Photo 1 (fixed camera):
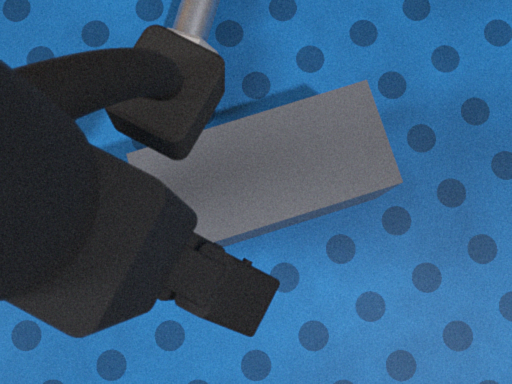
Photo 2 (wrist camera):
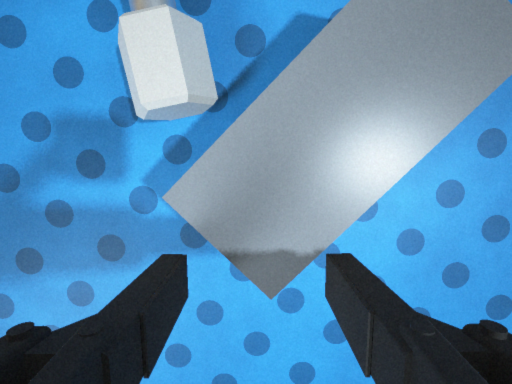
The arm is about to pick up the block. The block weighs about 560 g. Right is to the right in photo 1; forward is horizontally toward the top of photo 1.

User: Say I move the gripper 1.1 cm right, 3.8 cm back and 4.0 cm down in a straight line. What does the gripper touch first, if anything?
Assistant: Nothing
